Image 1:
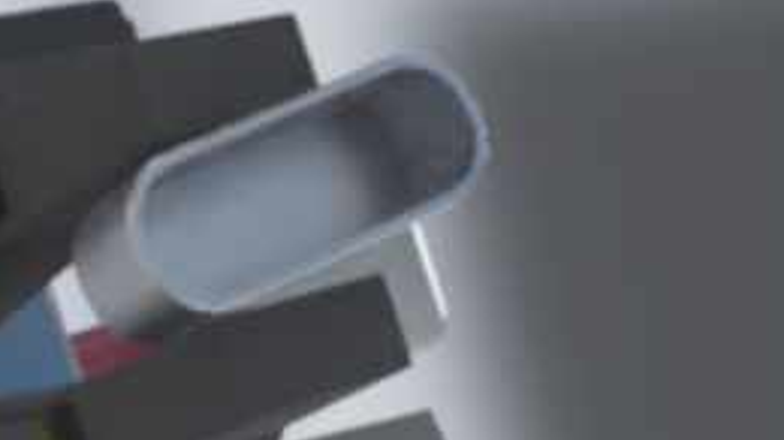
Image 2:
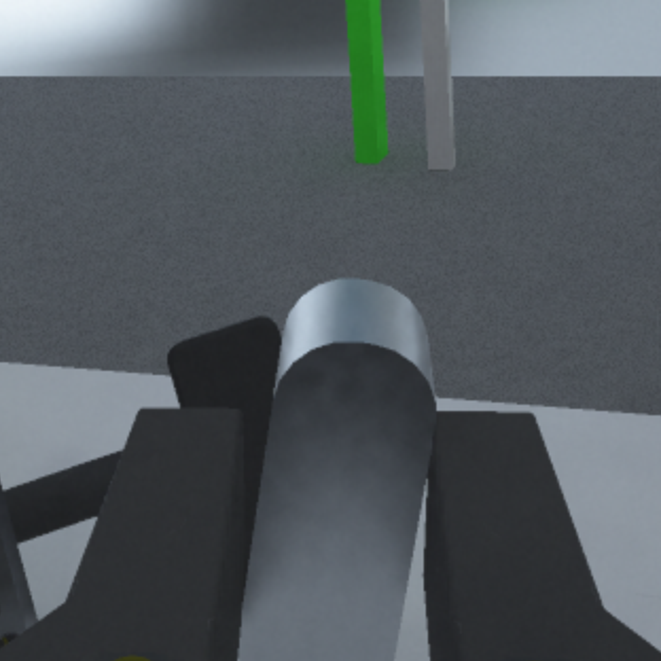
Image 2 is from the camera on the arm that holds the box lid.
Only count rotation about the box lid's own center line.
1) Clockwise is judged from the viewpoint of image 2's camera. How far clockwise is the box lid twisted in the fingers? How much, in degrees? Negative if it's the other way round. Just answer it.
8
